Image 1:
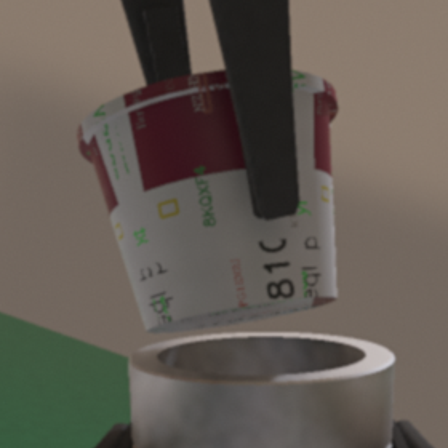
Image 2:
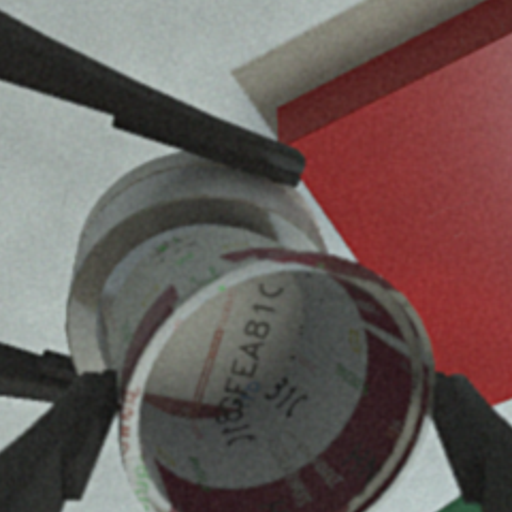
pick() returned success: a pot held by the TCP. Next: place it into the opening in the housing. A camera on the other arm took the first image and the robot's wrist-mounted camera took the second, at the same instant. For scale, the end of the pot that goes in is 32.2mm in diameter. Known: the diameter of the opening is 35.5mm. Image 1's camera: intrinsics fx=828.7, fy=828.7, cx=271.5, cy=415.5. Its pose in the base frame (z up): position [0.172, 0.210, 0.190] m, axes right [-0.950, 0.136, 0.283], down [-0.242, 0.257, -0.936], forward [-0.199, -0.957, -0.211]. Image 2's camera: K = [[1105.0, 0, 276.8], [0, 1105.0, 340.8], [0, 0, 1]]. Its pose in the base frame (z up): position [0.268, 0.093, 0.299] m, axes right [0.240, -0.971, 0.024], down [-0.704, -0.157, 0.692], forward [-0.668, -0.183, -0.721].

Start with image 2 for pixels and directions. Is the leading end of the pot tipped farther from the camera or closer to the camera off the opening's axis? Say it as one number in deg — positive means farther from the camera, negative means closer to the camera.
4
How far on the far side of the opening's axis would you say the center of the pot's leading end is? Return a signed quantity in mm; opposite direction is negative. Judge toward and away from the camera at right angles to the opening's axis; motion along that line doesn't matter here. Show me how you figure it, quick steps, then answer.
Image 2: leading end at (211, 327), opening at (206, 327)
Image 1: leading end at (242, 315), opening at (261, 353)
Let g be the gap along the axis, d the offset away from image 2's camera, and s the offset to the right in image 2
s ≈ 0.7 mm
In image 2 it looks 0.0 mm out along the axis: 0.45 g + 0.89 d = 0.0
In image 1 it looks 6.3 mm out along the axis: 0.98 g + 0.07 d + 0.17 s = 6.3
Solving: g = 6.5 mm, d = -3.3 mm
Final answer: -3.3
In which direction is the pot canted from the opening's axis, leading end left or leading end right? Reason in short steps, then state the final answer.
Leading end at (211, 327)
30 mm back along its center line: (279, 407)
If it were straight, that would be at (220, 430)
The difference has a component of 61.1 px right
At about 7.67 px/mm, that's 61.1 / 7.67 = 8.0 mm
Its tail end leans asin(8.0 / 30) = 15° that way, so its leading end points left
Final answer: left
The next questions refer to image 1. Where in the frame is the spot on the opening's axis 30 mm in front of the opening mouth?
(260, 169)
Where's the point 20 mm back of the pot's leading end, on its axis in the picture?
(221, 197)
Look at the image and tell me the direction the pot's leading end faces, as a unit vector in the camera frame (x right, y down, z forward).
[0.17, 0.98, 0.04]
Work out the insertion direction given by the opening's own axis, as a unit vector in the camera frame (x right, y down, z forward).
[0.01, 0.97, 0.26]
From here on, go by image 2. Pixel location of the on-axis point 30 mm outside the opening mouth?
(214, 425)
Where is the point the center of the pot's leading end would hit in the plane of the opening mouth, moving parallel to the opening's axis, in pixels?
(209, 309)
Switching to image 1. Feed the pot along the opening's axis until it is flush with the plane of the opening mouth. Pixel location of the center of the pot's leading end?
(242, 354)
